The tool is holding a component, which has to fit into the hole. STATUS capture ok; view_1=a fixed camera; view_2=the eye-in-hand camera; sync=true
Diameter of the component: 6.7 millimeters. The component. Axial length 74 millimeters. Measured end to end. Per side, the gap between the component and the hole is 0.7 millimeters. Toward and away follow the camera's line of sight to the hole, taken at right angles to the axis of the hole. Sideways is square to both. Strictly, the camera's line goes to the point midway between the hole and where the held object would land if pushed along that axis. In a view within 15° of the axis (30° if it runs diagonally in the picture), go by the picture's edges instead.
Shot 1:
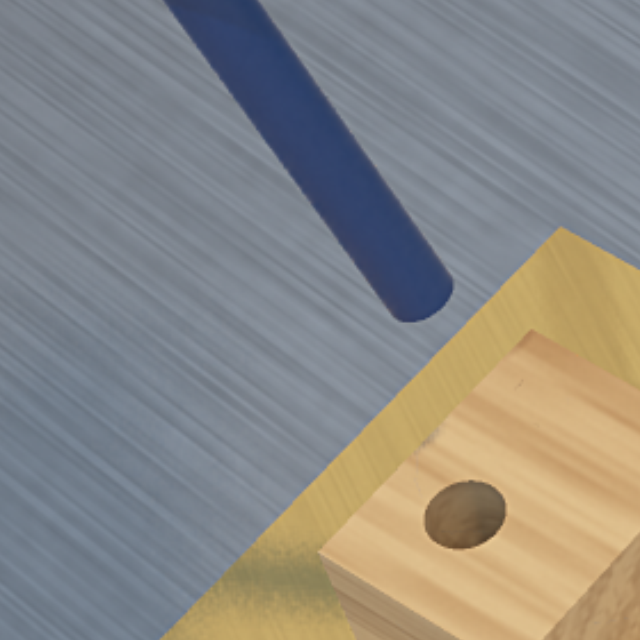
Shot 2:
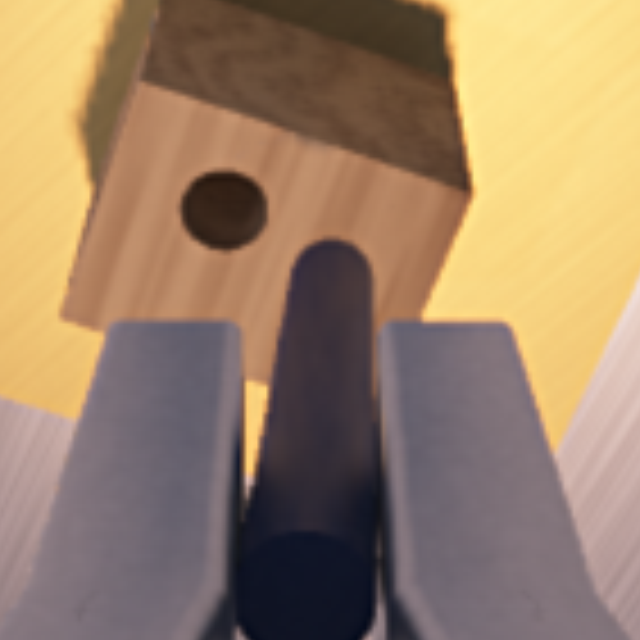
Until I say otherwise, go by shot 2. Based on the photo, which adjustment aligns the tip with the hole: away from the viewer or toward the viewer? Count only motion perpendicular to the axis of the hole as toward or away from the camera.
Away
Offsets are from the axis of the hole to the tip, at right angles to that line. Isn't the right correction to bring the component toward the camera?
No
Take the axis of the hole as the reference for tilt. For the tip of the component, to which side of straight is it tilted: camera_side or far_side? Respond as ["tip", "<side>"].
["tip", "far_side"]
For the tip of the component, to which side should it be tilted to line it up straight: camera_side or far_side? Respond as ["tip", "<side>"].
["tip", "camera_side"]
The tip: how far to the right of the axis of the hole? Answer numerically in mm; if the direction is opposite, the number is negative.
+9.4
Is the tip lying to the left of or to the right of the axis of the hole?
Right
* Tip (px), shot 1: [421, 294]
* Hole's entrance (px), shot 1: [465, 514]
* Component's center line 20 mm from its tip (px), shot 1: [322, 156]
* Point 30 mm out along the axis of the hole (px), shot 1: [394, 326]
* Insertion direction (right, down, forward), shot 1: [0.07, 0.59, 0.80]
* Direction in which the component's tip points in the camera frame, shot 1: [0.30, 0.60, 0.74]
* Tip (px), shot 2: [331, 279]
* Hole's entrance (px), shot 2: [224, 210]
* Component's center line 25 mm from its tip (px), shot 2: [325, 350]
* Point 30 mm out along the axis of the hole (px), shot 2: [206, 363]
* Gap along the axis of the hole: 21.6 mm
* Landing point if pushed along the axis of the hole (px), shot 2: [331, 177]
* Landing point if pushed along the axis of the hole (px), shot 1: [469, 428]
